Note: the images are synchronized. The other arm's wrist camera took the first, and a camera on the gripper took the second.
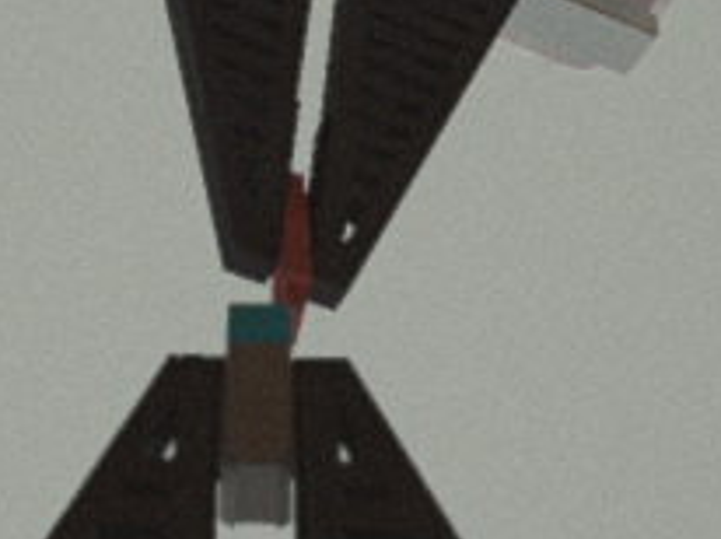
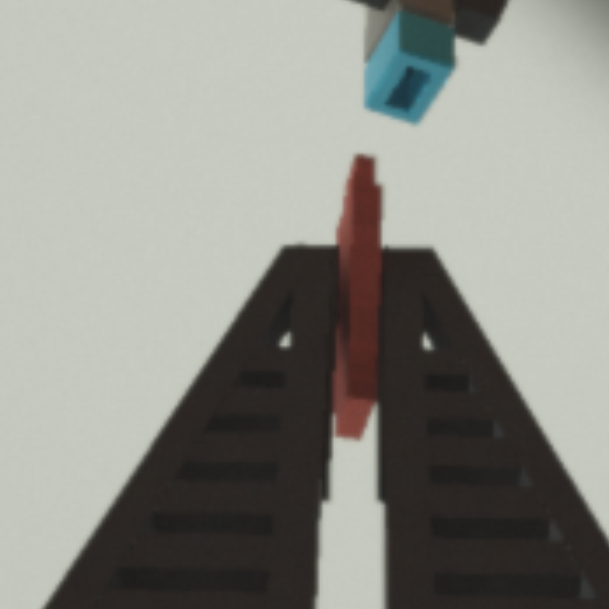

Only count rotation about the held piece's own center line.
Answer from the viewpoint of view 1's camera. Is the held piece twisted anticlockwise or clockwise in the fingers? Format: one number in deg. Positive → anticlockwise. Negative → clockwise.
11
